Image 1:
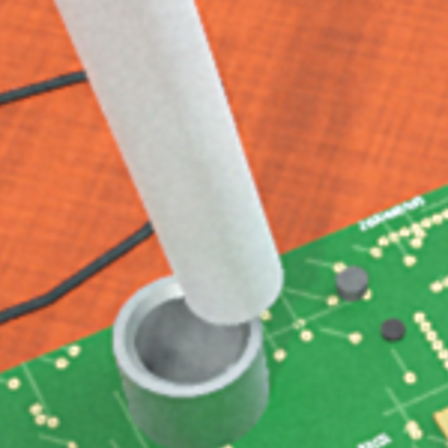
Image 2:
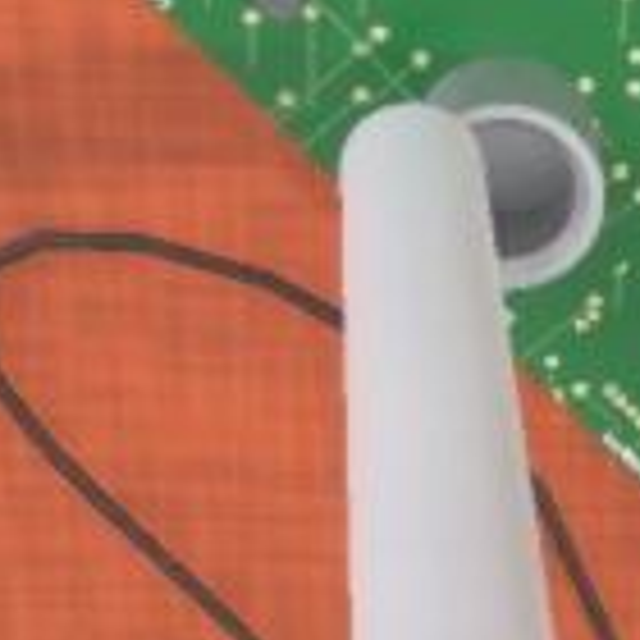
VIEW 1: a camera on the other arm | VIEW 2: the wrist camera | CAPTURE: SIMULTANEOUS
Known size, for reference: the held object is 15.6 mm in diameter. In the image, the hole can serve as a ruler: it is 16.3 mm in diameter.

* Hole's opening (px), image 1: x=187, y=333
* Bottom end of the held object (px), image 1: x=232, y=281
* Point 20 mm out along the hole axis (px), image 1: x=171, y=253
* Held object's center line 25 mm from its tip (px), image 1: x=195, y=185
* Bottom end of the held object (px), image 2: x=412, y=167
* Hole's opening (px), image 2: x=504, y=199
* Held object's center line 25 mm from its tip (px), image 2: x=422, y=283
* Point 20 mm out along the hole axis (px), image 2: x=502, y=274
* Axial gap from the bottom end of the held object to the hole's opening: 1.2 mm
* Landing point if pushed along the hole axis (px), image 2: x=412, y=163
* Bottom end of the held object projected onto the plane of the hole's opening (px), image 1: x=233, y=285
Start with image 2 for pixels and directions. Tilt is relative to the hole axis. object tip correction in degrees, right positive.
6
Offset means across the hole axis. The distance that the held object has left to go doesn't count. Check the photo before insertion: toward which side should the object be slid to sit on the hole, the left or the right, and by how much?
The right, 10.6 mm
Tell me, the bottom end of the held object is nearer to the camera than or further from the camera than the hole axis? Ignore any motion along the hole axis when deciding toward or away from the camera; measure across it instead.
Nearer
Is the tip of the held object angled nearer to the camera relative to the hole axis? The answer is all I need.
Yes
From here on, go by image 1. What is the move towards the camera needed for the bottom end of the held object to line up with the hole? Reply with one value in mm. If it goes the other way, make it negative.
7.5
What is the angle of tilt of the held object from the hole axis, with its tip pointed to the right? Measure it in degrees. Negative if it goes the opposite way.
7
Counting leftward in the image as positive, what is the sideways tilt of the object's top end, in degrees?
7°
